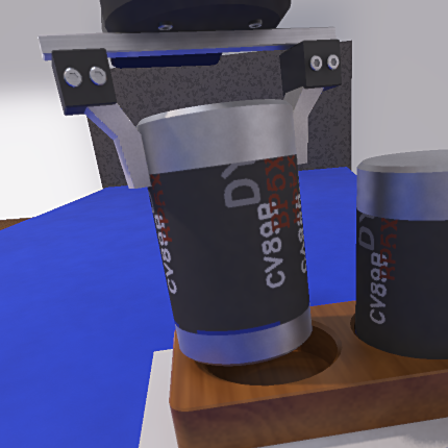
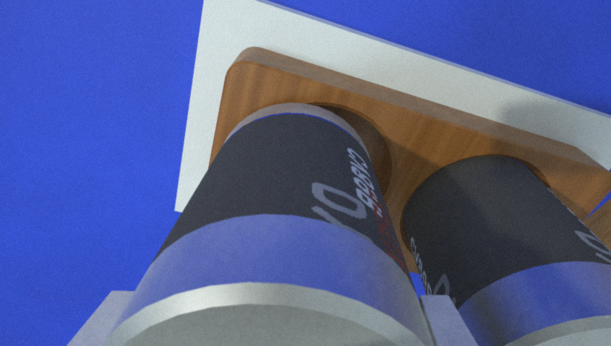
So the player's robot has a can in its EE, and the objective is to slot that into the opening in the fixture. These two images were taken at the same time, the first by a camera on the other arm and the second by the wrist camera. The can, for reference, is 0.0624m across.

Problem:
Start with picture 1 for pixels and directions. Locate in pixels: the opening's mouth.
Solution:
(269, 345)
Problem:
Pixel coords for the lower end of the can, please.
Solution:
(245, 337)
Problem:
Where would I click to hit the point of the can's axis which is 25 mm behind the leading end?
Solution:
(238, 286)
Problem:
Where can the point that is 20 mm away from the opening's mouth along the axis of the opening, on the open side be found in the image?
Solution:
(266, 307)
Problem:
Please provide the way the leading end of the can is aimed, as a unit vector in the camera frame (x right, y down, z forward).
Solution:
[0.13, 0.93, 0.33]
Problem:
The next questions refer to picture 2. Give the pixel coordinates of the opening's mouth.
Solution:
(318, 177)
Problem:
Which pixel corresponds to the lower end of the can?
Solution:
(294, 175)
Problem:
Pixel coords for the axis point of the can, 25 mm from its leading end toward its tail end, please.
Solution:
(291, 207)
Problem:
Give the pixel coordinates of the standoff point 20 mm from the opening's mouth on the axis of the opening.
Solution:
(319, 204)
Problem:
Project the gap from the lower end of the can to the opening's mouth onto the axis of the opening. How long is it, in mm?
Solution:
5.6 mm
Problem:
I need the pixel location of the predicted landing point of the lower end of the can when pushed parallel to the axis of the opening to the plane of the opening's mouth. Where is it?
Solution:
(295, 168)
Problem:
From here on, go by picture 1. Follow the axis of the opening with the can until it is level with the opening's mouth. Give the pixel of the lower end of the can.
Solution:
(247, 347)
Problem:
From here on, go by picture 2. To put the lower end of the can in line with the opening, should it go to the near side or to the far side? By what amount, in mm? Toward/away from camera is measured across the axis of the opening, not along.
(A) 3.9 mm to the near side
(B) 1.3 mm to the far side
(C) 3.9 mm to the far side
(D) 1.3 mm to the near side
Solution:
C
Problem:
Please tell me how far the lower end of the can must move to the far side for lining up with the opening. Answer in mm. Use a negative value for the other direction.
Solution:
3.9
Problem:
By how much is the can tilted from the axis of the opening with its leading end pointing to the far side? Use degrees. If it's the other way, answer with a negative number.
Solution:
5.0
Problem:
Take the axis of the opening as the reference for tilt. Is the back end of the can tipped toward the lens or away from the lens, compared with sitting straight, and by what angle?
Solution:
Toward the lens, 5.0°
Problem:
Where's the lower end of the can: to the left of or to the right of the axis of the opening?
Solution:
left
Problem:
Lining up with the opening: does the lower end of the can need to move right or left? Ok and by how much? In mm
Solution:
10.1 mm right
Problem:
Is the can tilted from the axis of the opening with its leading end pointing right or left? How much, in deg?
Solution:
0.3° right
